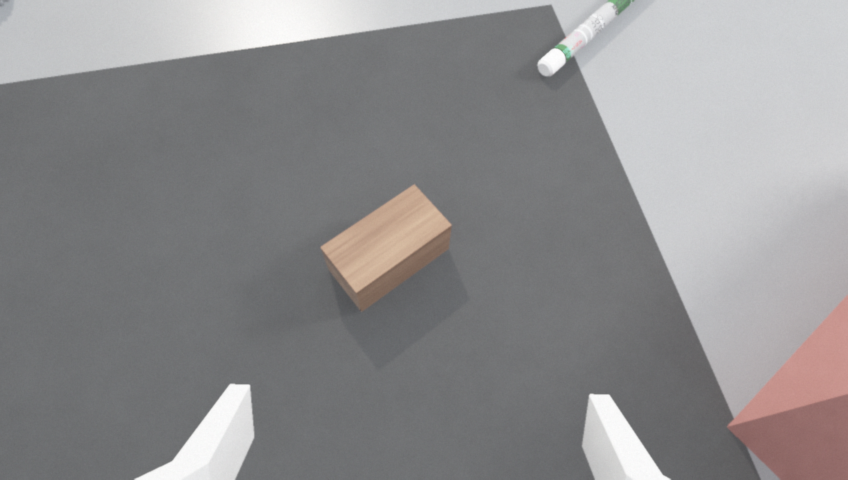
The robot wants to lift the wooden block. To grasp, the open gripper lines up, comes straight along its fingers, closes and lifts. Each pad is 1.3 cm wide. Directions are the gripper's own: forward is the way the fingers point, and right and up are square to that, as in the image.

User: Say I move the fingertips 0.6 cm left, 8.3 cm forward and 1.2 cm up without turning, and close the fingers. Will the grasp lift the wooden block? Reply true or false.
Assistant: false
